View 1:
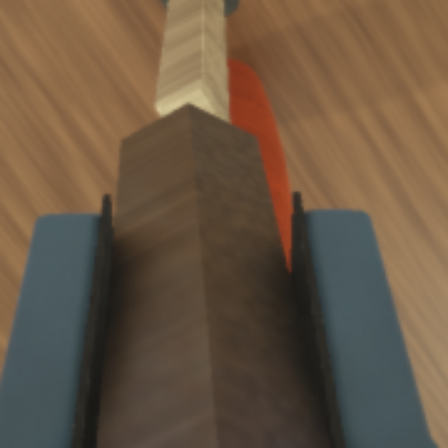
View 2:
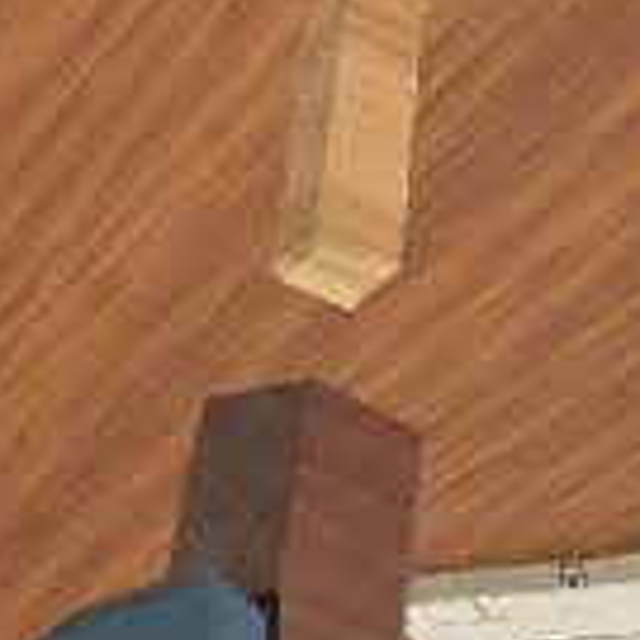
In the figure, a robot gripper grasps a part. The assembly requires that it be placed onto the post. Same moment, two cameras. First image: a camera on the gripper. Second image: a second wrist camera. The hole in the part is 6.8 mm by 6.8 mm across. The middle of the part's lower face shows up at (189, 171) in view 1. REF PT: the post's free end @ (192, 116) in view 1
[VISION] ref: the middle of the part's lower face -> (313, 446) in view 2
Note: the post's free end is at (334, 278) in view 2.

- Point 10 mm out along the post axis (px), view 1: (190, 167)
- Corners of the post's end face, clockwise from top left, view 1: (159, 108), (200, 86), (225, 124), (183, 146)
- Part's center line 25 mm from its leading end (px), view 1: (205, 383)
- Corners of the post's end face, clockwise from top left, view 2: (278, 280), (318, 244), (390, 276), (349, 310)
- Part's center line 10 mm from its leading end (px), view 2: (286, 617)
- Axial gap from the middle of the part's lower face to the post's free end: 10.9 mm
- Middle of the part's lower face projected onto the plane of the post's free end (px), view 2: (333, 279)
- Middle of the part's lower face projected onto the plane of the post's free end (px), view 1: (191, 115)

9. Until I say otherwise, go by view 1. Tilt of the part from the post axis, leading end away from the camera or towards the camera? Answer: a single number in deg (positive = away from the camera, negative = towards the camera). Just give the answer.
0

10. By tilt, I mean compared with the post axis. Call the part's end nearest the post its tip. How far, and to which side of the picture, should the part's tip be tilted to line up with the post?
4° to the right
